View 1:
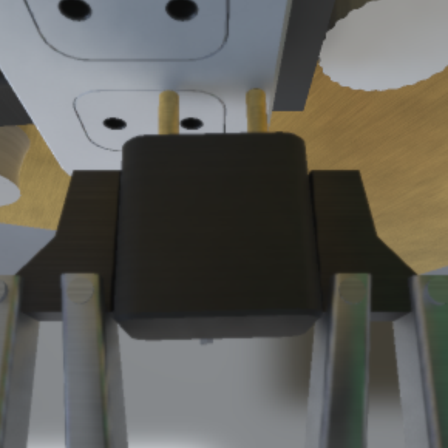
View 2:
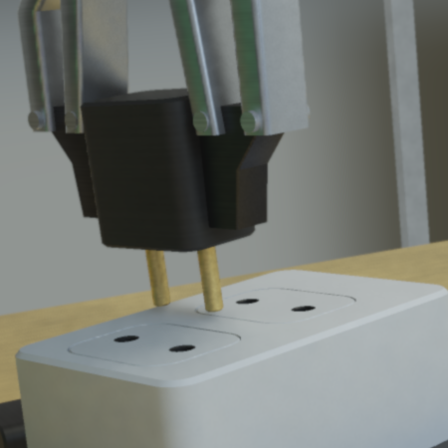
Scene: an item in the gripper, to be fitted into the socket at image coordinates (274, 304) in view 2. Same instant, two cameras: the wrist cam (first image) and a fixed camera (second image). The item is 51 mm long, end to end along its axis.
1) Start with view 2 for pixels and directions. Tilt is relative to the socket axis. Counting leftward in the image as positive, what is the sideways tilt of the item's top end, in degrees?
2°
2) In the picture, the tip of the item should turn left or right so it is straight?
left
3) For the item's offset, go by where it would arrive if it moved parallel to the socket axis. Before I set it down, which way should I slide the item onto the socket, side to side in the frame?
Right
